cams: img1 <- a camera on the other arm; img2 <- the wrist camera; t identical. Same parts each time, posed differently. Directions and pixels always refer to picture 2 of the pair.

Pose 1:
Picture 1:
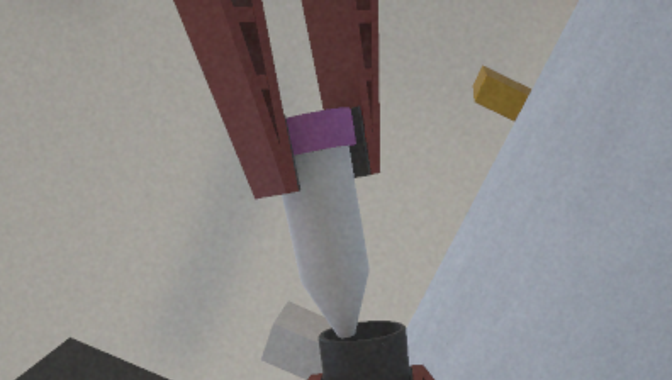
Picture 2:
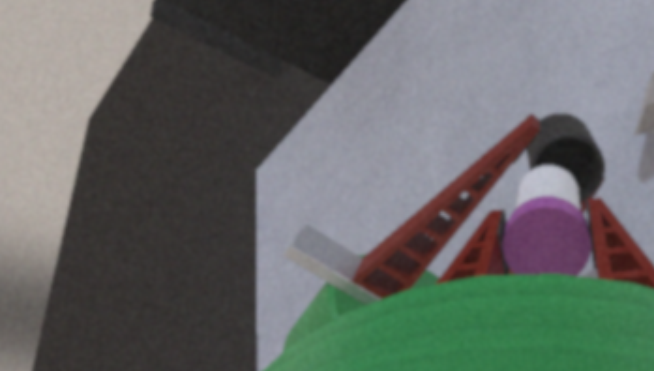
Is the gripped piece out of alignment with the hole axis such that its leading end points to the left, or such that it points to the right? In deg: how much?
5° right

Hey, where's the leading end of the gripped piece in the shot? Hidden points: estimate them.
(548, 176)

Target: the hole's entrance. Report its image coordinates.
(567, 170)

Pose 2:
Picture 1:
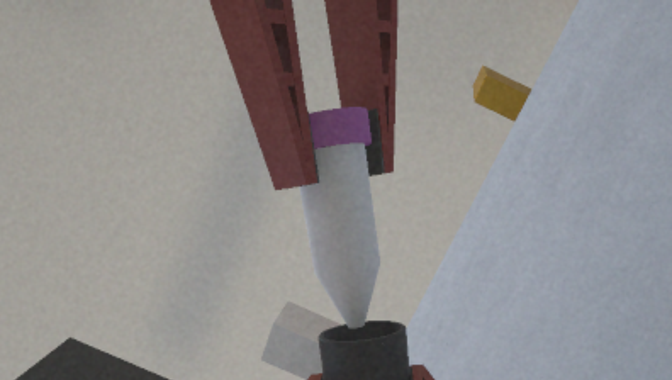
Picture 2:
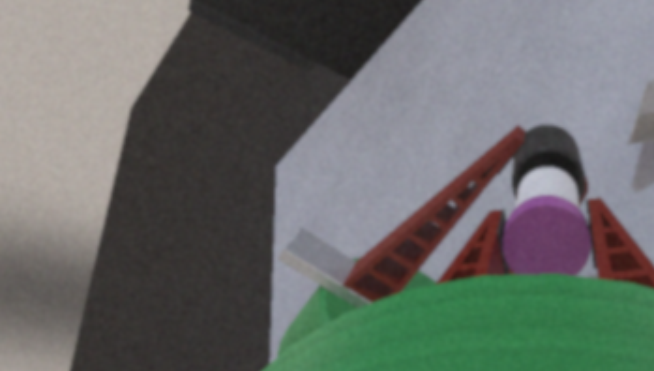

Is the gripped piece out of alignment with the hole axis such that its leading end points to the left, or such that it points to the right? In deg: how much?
2° right

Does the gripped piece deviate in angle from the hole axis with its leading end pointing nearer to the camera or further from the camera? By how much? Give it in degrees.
2° further

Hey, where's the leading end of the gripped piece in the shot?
(547, 179)

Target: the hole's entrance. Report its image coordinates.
(548, 183)
